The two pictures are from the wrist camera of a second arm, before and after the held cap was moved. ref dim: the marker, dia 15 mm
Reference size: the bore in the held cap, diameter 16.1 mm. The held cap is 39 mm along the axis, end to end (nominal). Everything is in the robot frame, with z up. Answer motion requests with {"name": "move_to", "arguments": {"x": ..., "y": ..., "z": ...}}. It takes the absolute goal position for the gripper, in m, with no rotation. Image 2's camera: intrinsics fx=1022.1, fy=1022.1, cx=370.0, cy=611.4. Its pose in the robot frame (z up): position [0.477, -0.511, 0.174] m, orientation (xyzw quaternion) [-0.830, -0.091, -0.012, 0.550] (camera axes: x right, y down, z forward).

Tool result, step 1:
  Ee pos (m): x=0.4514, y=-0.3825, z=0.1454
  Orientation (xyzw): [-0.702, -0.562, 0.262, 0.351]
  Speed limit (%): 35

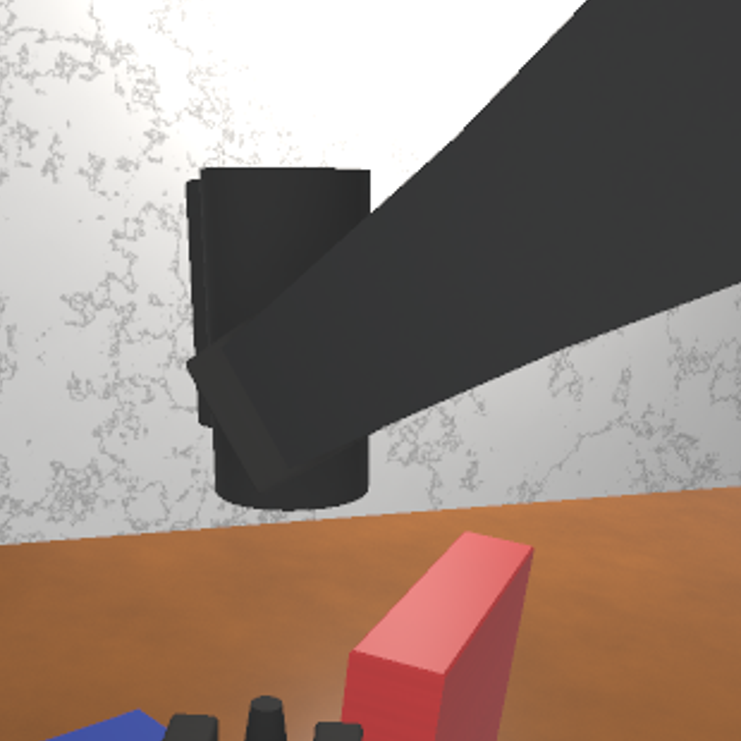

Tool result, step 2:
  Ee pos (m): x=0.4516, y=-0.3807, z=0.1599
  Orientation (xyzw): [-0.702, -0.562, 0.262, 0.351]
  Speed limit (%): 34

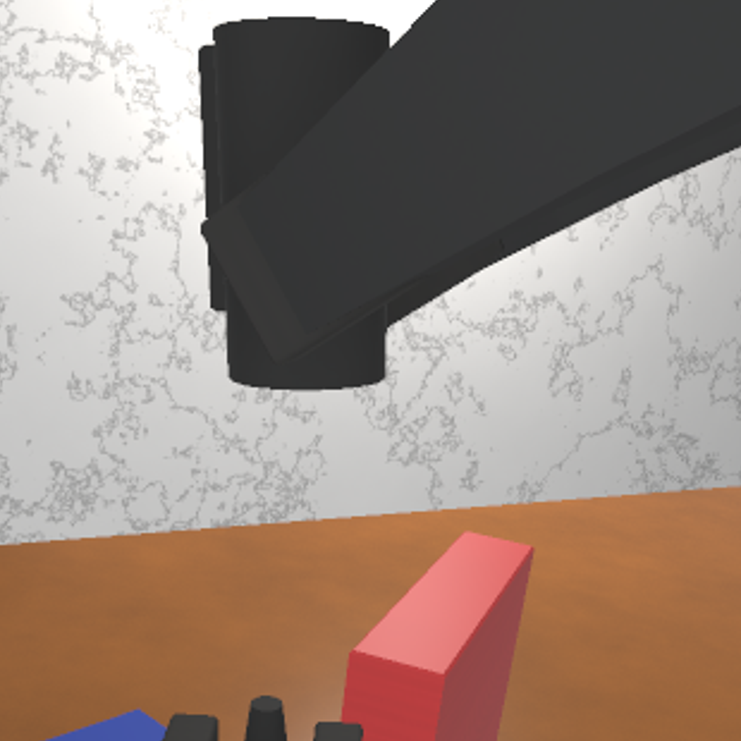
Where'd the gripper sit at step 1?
x=0.4514, y=-0.3825, z=0.1454
